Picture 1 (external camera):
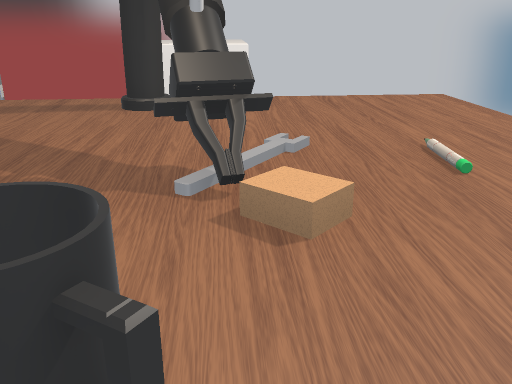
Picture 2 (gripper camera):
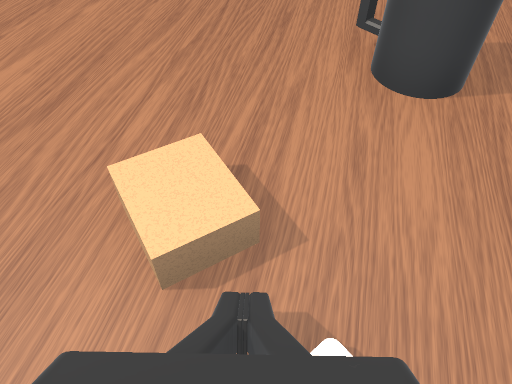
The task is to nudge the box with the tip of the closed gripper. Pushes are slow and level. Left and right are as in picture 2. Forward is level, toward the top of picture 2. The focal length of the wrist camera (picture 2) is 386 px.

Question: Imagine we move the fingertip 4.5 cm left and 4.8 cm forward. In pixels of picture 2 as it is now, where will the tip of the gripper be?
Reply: [161, 223]

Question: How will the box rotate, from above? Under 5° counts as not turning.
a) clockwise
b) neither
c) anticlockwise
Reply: a
